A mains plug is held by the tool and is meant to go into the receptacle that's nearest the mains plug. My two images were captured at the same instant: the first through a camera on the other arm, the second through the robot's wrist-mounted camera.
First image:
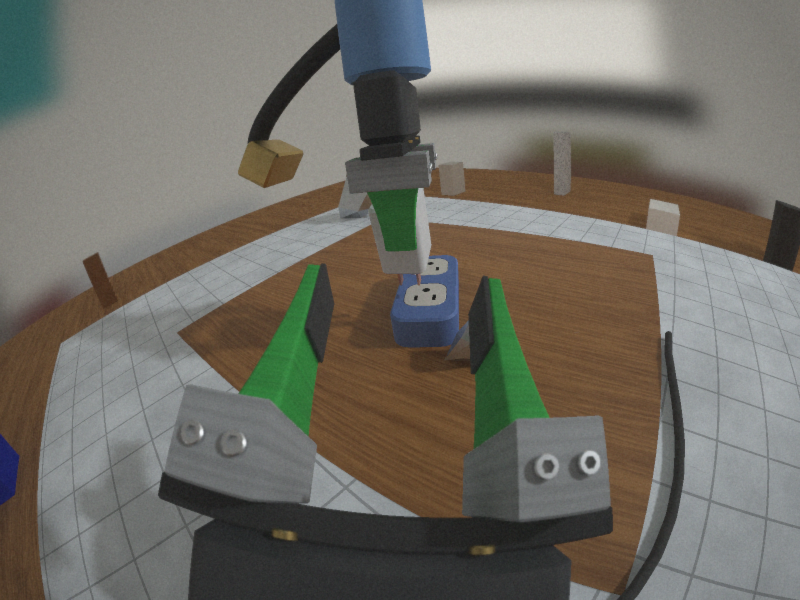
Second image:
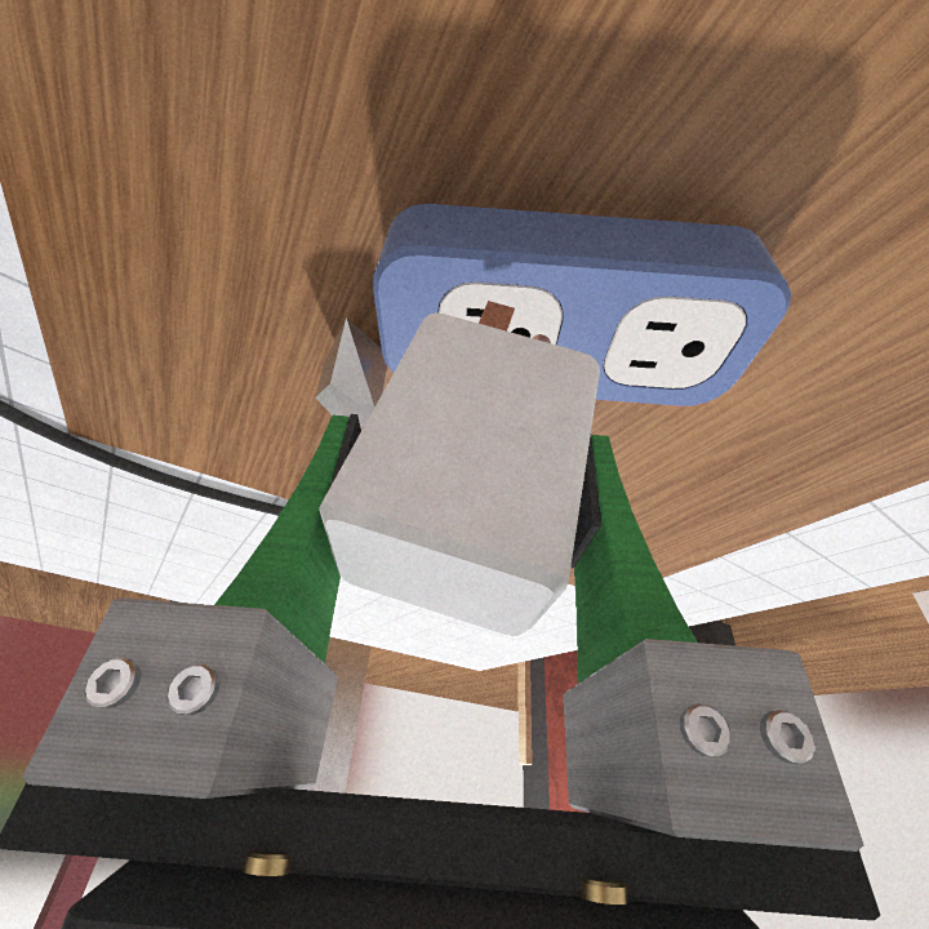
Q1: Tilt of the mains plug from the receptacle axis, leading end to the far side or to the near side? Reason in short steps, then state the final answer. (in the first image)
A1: Leading end at (411, 278)
20 mm back along its center line: (407, 255)
If it were straight, that would be at (408, 252)
The difference has a component of 2.3 px to the near side
At about 0.55 px/mm, that's 2.3 / 0.55 = 4.2 mm
Its tail end leans asin(4.2 / 20) = 12° that way, so its leading end points to the far side
So: Far side
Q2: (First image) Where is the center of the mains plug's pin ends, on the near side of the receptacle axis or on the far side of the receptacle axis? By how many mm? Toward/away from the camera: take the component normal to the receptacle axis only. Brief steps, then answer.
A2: The first image: leading end at (411, 278), receptacle at (425, 294)
The second image: leading end at (517, 334), receptacle at (497, 334)
Let g be the gap along the axis, d the offset away from the first image's camera, and s the offset to the right in the first image
s ≈ -8.2 mm
In the first image it looks 12.1 mm out along the axis: 0.87 g + 0.49 d + 0.01 s = 12.1
In the second image it looks 4.5 mm across the axis (right is positive): 1.0 d + 0.08 s = 4.5
Solving: g = 11.1 mm, d = 5.2 mm
So: 5.2 mm to the far side
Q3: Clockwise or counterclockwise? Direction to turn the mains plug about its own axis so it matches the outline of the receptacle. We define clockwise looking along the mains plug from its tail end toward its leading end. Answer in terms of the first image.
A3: Counterclockwise
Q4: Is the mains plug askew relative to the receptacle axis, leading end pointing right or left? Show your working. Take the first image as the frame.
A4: Leading end at (411, 278)
20 mm back along its center line: (407, 255)
If it were straight, that would be at (408, 252)
The difference has a component of 1.2 px left
At about 1.48 px/mm, that's 1.2 / 1.48 = 0.8 mm
Its tail end leans asin(0.8 / 20) = 2° that way, so its leading end points right
So: Right
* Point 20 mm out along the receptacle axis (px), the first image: (422, 268)
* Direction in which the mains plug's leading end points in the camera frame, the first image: [0.17, 0.74, 0.66]
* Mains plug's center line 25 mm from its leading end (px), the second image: (492, 408)
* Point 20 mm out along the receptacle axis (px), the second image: (496, 387)
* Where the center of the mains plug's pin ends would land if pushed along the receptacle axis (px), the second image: (517, 306)
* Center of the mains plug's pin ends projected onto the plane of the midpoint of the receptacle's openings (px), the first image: (413, 291)
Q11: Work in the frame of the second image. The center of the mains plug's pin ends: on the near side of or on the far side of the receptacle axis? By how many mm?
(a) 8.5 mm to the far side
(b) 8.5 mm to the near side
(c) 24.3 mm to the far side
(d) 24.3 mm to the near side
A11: b
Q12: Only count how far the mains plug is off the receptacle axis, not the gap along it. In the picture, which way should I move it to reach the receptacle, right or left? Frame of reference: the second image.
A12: left
